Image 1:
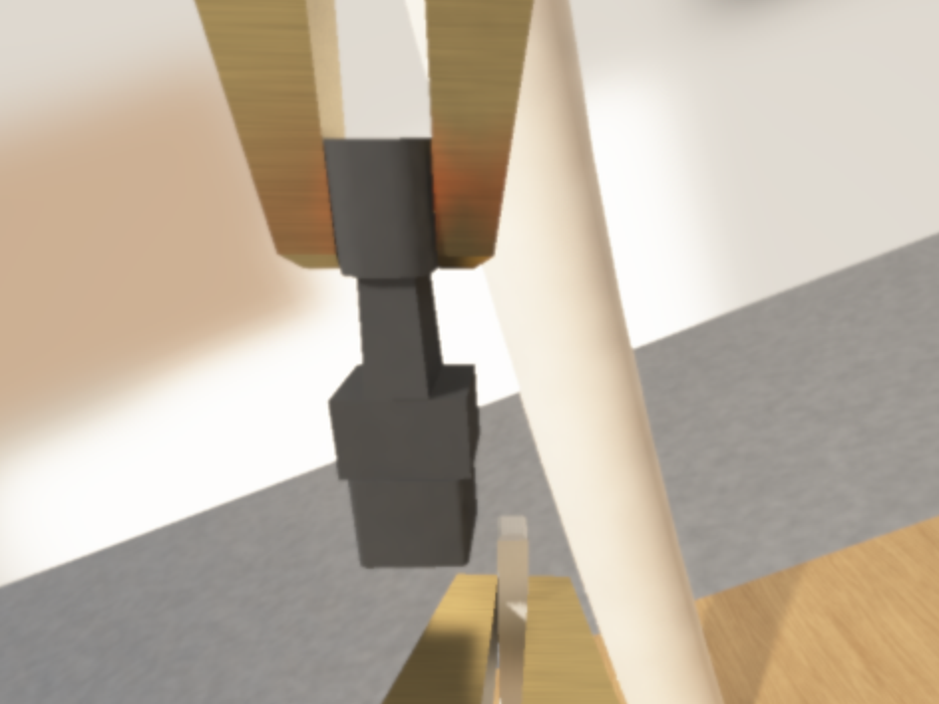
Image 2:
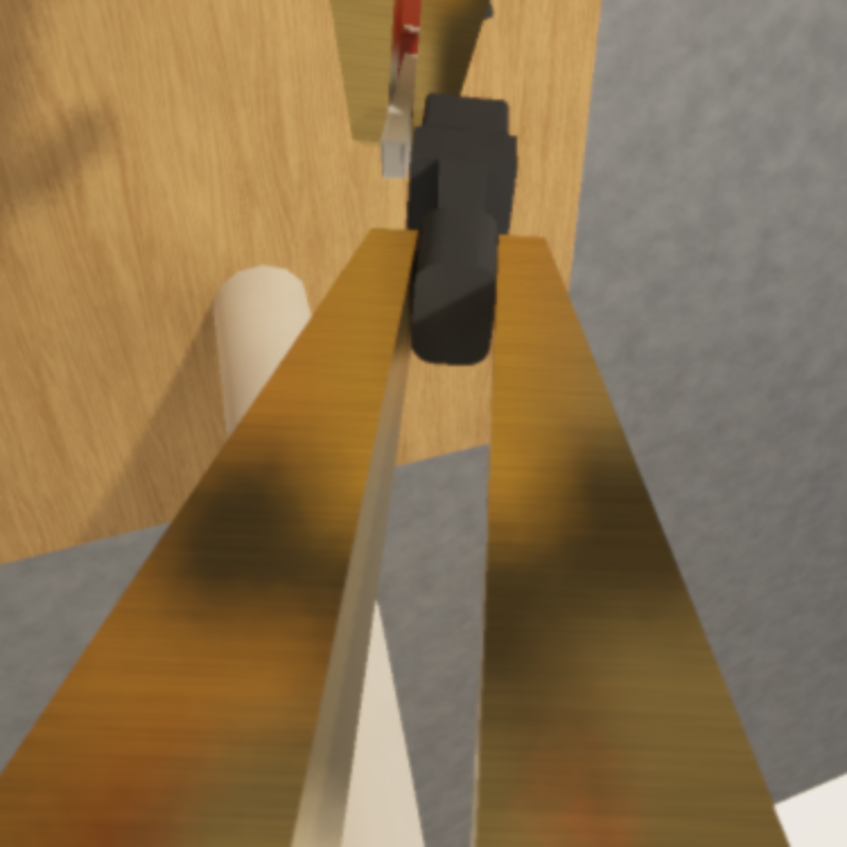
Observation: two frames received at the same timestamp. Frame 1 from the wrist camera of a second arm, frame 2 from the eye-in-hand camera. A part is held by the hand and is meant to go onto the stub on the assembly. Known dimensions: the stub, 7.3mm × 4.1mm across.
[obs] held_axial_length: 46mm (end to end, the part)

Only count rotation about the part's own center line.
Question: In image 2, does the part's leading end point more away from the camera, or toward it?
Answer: Away

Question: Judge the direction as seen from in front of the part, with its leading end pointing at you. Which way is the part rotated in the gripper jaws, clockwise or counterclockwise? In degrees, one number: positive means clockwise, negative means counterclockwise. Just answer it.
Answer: -3

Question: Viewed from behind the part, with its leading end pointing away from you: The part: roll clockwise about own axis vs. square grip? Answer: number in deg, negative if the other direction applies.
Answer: 3

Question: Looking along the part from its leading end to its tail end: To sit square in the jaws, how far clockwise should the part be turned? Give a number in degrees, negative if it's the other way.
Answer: 3
